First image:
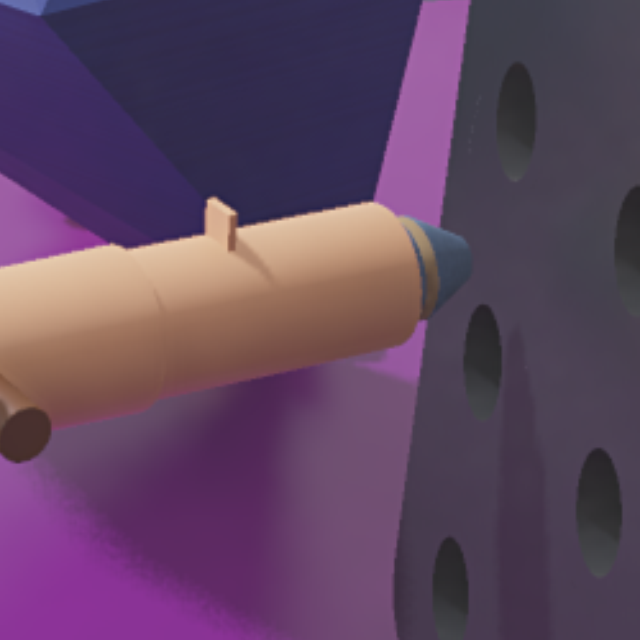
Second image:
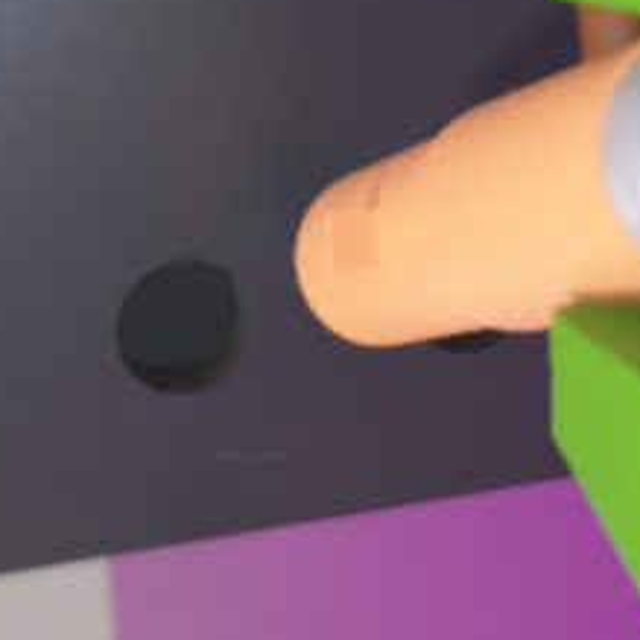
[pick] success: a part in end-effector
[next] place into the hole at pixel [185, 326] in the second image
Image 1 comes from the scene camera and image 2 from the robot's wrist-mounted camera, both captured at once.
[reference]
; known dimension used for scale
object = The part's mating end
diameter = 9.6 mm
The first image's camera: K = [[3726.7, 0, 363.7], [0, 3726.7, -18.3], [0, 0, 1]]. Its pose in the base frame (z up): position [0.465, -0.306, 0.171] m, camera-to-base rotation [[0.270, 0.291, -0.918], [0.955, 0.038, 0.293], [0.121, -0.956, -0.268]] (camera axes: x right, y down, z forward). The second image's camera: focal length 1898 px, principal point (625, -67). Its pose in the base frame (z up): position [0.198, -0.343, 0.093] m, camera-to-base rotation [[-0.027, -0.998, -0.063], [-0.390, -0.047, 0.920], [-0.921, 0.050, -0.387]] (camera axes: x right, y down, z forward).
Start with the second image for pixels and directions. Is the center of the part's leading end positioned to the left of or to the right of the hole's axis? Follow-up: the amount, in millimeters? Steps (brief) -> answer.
Tip at (345, 267), hole at (185, 326)
Gap along the axis ≈ 5.3 mm
Pushed straight in, it lands at (329, 254)
Its miss has a component of 144.3 px to the right
Scale that way ≈ 12.31 px/mm
Offset = 144.3 / 12.31 = 11.7 mm
So: right, 11.7 mm
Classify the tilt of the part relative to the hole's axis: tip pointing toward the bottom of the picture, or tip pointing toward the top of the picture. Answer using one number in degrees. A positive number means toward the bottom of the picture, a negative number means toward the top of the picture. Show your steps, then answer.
Tip at (345, 267)
50 mm back along its center line: (624, 182)
If it were straight, that would be at (573, 455)
The difference has a component of 256.2 px toward the top of the picture
At about 17.51 px/mm, that's 256.2 / 17.51 = 14.6 mm
Its tail end leans asin(14.6 / 50) = 17° that way, so its tip points toward the bottom of the picture
So: 17
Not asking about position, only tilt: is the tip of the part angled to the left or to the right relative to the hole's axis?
left
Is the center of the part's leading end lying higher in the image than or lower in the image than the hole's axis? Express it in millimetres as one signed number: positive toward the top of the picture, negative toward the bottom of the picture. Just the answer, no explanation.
4.8
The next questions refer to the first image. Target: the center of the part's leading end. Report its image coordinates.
(459, 258)
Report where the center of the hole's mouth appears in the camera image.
(516, 121)
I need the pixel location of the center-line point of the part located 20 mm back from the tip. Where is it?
(272, 297)
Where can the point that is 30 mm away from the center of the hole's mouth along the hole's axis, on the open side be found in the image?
(200, 112)
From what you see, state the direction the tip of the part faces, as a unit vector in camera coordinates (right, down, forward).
[0.84, -0.13, 0.52]
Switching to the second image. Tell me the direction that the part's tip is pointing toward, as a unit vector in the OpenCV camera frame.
[-0.45, 0.25, 0.86]
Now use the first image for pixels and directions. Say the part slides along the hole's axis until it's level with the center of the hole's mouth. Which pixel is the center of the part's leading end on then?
(514, 259)
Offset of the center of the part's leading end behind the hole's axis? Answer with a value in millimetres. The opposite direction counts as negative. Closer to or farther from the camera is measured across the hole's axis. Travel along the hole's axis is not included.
-0.3
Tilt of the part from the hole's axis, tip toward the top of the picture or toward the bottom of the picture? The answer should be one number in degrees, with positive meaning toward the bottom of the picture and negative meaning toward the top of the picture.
-11
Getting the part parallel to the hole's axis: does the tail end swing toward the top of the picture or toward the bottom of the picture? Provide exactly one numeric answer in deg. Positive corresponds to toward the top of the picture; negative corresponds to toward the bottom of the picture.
11
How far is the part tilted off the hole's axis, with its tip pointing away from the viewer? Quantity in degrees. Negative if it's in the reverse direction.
14
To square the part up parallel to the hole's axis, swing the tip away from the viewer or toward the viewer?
toward
